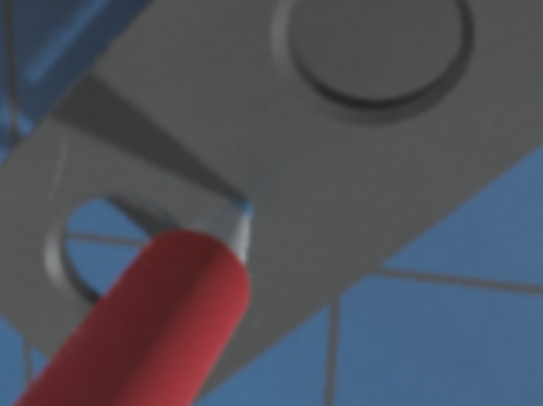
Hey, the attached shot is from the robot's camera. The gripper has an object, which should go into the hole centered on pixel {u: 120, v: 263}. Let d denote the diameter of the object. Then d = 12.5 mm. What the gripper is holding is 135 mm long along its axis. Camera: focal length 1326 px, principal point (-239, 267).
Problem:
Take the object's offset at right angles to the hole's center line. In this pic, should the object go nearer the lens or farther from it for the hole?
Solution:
Farther

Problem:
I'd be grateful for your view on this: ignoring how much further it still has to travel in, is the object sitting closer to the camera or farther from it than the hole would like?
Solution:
closer

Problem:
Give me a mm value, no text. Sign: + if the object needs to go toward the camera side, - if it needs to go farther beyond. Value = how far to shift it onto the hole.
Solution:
-16.9

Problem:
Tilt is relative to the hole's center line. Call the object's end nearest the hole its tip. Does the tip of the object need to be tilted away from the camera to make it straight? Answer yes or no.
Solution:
no

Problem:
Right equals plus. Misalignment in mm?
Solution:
9.2 mm
